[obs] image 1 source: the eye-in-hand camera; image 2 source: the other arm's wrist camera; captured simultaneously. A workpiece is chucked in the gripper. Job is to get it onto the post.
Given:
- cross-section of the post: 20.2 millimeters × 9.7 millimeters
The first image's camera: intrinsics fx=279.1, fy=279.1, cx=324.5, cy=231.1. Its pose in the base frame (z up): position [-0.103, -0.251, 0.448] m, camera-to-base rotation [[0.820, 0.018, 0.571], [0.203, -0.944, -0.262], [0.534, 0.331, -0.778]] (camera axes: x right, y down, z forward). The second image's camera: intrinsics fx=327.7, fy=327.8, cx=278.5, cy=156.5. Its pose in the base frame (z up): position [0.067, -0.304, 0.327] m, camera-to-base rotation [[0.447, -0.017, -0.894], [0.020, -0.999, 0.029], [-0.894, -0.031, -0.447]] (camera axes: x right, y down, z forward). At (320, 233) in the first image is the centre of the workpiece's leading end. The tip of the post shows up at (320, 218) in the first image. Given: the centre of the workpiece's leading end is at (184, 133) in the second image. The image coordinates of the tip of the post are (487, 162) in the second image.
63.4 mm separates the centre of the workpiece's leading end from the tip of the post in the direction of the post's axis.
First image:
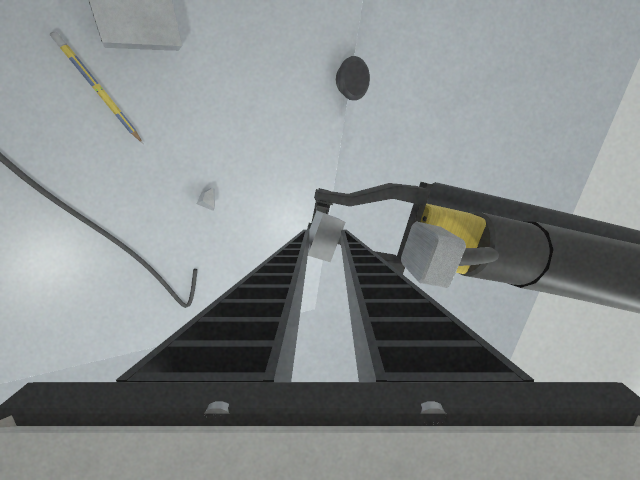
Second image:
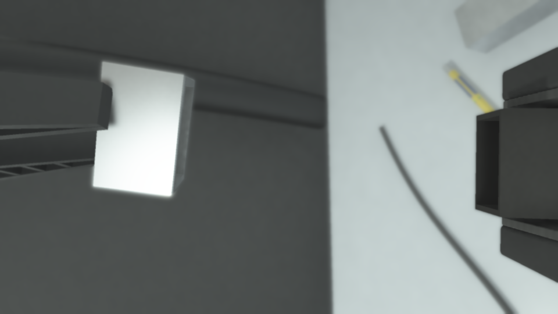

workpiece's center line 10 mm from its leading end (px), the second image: (138, 127)
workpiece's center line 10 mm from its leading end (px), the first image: (324, 236)
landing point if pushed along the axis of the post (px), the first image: (321, 212)
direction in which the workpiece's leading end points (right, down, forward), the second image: [0.98, 0.13, 0.13]
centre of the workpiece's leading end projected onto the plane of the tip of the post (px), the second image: (486, 136)
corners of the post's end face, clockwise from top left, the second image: (476, 115), (501, 108), (499, 217), (474, 209)
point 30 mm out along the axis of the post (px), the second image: (335, 159)
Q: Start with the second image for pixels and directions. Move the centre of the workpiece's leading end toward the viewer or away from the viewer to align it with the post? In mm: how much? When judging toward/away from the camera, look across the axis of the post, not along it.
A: toward, 0.5 mm
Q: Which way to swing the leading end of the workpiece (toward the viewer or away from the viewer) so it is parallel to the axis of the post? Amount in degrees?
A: toward, 14°
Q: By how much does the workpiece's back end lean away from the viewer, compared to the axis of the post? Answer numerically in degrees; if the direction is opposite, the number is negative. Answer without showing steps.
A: -14
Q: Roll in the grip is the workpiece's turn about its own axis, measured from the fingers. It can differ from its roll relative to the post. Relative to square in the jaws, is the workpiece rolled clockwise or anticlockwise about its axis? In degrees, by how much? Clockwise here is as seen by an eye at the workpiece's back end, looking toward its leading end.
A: clockwise, 21°
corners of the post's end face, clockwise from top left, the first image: (317, 205), (328, 208), (323, 231), (312, 228)
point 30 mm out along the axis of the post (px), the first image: (319, 227)
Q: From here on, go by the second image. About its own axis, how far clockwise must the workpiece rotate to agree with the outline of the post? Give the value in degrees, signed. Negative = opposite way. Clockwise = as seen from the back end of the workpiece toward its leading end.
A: -9
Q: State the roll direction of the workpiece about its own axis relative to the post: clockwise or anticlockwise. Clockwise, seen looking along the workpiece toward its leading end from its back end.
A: clockwise
